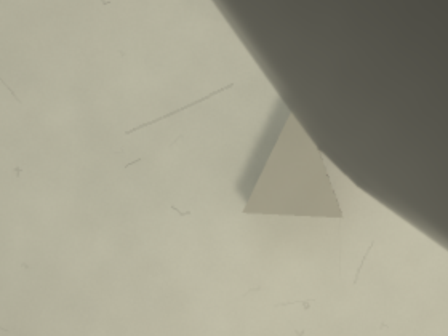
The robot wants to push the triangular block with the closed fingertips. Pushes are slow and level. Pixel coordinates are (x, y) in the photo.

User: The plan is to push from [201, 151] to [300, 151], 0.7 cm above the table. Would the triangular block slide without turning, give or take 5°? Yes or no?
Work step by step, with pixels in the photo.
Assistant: In the photo, it goes mostly right.
The center of mass is at [296, 175].
The push's line passes above the center of mass.
Pushing right, above the center of mass, turns it clockwise.
Answer: No
